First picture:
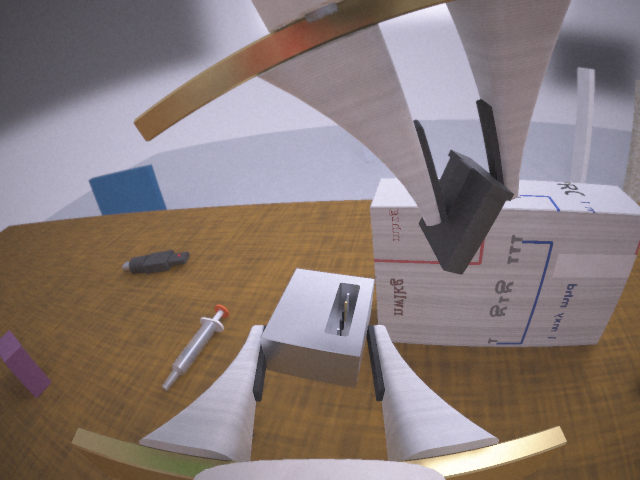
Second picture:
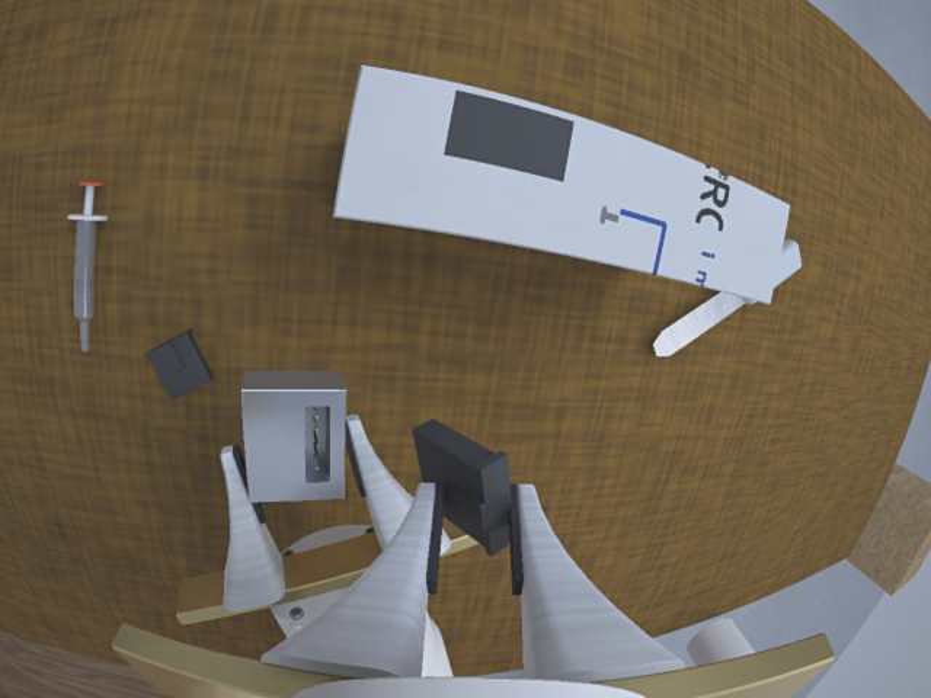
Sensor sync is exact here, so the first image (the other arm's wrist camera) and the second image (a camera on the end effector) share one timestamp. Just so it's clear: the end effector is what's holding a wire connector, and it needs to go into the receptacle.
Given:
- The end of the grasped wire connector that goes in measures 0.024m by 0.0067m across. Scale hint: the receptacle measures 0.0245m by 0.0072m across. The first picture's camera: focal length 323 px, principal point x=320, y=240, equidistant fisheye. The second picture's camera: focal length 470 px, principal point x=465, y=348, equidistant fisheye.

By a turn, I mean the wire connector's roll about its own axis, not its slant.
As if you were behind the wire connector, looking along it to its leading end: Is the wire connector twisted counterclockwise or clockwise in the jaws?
Counterclockwise

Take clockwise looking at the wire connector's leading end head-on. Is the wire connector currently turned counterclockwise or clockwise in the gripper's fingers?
Clockwise

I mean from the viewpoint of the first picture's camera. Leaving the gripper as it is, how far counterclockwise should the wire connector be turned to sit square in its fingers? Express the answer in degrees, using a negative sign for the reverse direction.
-9

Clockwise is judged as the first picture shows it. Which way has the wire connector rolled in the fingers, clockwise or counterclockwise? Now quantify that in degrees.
Counterclockwise, 9 deg

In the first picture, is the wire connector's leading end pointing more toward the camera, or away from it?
Away
